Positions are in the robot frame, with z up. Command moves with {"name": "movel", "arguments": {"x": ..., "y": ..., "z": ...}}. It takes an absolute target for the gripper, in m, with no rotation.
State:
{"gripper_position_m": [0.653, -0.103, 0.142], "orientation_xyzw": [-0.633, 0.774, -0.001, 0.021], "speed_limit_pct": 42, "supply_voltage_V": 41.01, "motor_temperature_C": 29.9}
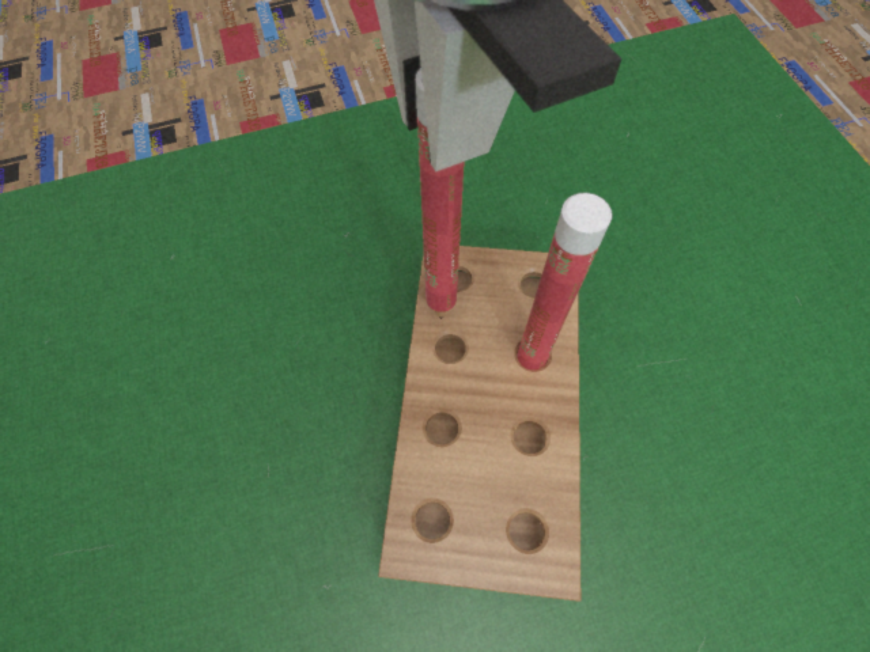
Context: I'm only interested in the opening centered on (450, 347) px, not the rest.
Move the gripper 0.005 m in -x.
{"name": "movel", "arguments": {"x": 0.648, "y": -0.103, "z": 0.142}}
